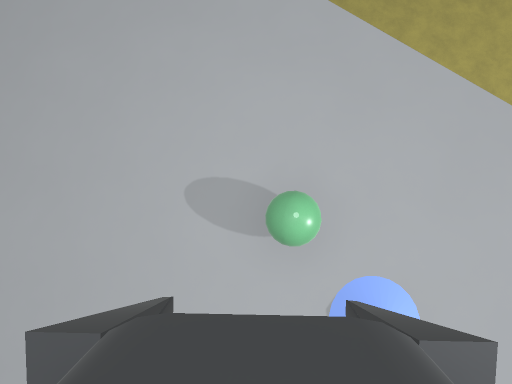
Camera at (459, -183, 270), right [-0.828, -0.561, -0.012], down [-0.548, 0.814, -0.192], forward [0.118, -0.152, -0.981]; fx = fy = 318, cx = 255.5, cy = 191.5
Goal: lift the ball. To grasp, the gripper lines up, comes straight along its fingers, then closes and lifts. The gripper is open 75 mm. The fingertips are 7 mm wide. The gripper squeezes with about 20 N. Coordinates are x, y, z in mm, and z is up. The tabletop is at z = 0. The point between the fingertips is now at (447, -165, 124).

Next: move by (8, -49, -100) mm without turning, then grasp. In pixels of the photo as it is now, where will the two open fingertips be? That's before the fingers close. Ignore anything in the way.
(237, 222) and (335, 224)

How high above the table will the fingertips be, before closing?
25 mm

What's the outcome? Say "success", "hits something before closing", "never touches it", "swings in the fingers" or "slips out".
success
